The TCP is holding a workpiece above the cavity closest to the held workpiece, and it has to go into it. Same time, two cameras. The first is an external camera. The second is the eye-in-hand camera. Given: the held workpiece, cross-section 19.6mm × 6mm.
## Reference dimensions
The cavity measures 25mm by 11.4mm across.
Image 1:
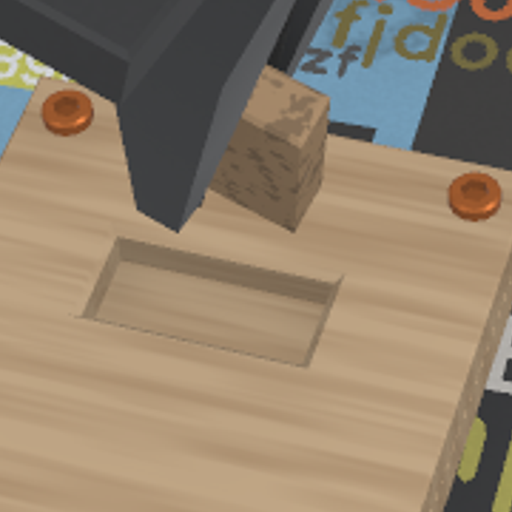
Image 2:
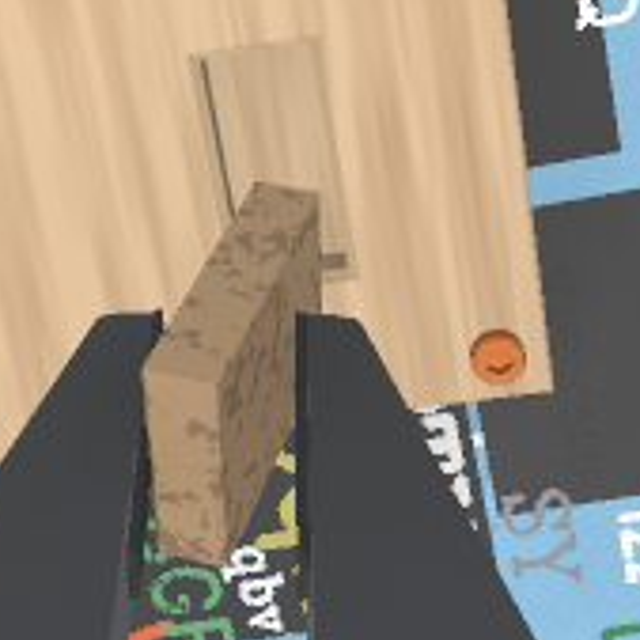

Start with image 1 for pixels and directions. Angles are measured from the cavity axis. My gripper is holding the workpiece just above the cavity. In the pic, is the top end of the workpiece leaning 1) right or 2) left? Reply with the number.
1
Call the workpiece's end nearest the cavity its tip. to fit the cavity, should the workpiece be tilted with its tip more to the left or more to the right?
right
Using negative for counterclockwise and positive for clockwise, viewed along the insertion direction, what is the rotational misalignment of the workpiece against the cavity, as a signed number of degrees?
+11°
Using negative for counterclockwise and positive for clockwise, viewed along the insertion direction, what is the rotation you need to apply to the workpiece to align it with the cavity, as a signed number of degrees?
-11°
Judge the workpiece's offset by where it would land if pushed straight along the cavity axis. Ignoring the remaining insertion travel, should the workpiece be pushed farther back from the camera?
No.
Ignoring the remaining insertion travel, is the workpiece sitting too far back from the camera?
Yes.
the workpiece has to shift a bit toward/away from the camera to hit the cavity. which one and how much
toward, 0.7 mm
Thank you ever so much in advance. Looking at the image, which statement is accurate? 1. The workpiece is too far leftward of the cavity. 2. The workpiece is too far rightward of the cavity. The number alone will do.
2
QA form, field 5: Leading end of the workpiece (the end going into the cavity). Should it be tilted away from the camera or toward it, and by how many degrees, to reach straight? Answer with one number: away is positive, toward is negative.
-21°
